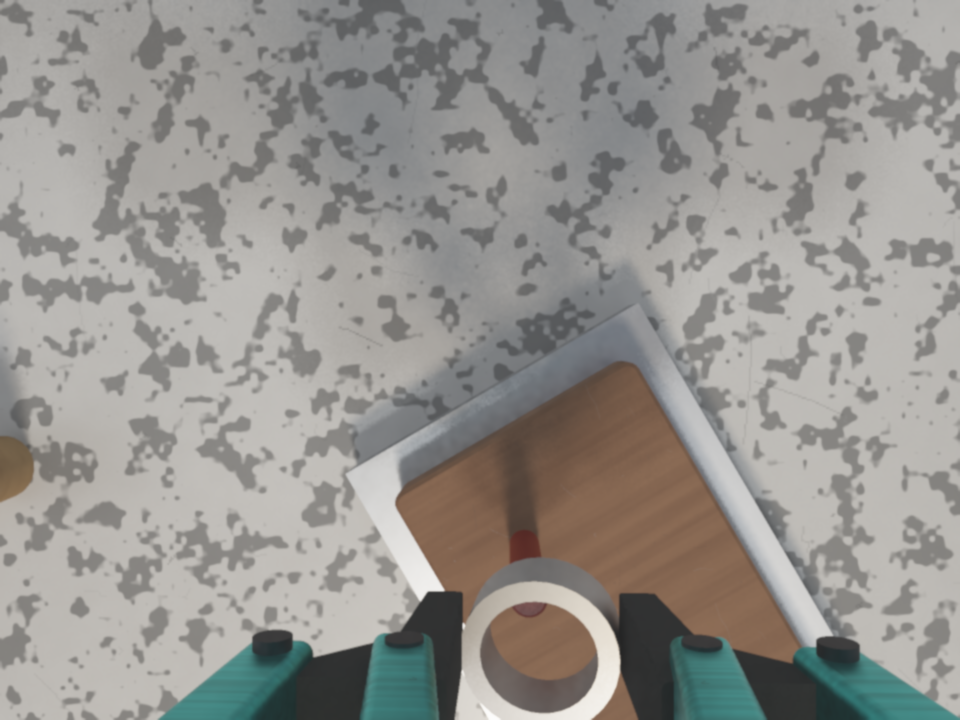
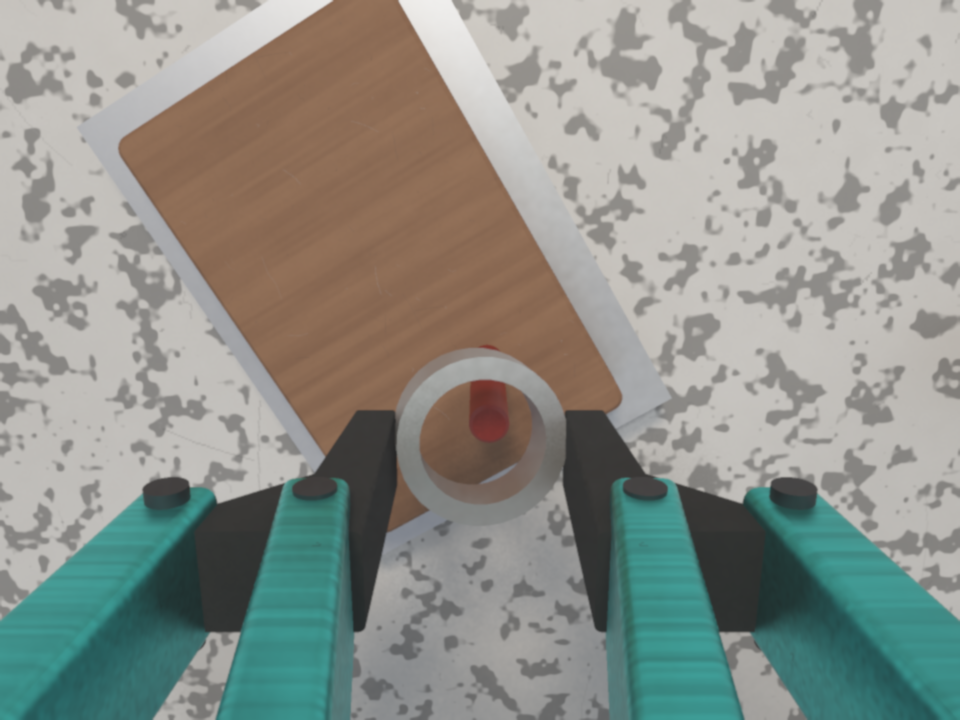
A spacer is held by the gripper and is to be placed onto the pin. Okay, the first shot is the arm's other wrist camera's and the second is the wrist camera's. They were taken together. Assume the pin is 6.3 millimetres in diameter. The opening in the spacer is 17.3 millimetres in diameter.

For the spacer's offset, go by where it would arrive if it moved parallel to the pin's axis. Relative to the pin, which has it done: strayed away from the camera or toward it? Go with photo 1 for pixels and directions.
away
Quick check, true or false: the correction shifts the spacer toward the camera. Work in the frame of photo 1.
True
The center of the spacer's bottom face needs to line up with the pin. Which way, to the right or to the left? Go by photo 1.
left
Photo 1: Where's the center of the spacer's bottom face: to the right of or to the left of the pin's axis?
right
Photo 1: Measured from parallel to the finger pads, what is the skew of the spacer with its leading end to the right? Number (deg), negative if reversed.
8
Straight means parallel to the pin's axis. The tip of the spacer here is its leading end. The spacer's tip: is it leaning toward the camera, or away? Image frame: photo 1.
toward
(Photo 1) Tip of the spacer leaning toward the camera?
Yes
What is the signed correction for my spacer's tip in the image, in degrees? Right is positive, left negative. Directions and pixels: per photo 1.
-9°
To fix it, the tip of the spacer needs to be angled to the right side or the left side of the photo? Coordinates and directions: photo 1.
It needs to be angled to the left side.
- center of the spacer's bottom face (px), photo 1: (545, 628)
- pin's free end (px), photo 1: (529, 599)
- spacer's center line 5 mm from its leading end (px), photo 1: (541, 643)
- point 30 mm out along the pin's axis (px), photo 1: (535, 671)
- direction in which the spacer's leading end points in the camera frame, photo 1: [0.17, -0.15, 0.97]
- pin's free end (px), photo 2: (489, 425)
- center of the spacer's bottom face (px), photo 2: (473, 426)
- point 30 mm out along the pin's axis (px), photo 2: (492, 509)
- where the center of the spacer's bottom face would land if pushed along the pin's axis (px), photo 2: (474, 411)
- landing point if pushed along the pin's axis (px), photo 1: (543, 613)
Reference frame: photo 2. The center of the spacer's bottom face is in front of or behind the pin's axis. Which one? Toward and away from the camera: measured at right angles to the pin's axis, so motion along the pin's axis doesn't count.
in front
